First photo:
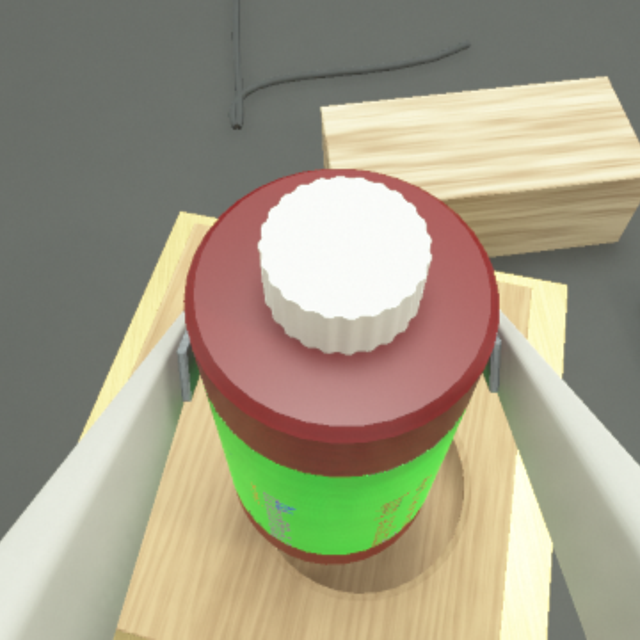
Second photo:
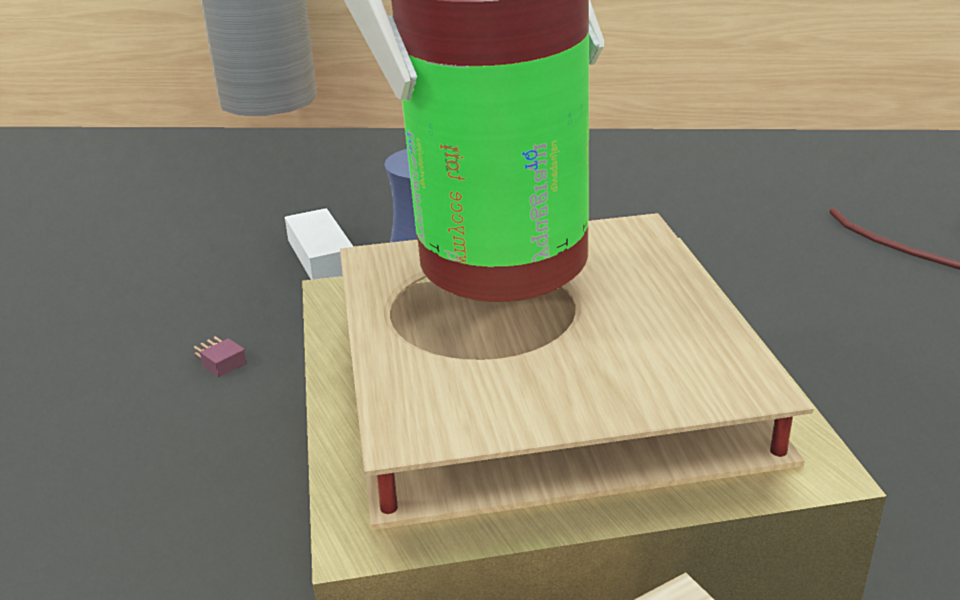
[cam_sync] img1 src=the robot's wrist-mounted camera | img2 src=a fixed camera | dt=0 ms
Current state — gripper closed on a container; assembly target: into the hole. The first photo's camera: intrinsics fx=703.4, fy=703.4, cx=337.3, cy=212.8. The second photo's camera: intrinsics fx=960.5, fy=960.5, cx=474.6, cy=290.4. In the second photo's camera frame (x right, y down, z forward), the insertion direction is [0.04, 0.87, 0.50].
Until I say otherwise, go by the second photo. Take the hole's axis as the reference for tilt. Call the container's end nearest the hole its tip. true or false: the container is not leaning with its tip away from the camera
false
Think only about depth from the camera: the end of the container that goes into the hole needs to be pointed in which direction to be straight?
Toward the camera
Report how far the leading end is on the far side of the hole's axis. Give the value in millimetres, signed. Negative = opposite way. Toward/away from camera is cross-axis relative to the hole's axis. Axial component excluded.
2.6
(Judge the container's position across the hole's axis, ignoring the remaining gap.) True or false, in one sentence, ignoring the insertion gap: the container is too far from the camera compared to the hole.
True, it is too far from the camera.
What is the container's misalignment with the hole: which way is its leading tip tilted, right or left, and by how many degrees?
Right, 1.5 degrees
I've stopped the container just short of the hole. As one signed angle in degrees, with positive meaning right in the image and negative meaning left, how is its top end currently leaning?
-1.5°
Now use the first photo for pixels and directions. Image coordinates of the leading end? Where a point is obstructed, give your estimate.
[331, 458]
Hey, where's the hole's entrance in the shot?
[359, 475]
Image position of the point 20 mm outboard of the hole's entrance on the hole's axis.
[360, 456]
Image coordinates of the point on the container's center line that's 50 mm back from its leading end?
[336, 387]
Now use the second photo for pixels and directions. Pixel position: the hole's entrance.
[482, 305]
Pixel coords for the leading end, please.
[503, 258]
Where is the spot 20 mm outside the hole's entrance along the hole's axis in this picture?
[480, 252]
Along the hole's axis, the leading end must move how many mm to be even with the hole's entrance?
16.1 mm
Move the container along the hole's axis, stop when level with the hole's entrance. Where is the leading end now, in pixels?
[504, 300]
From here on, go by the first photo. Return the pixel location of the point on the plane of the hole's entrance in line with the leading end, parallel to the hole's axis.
[333, 473]
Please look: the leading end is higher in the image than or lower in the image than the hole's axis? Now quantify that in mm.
higher, 0.6 mm
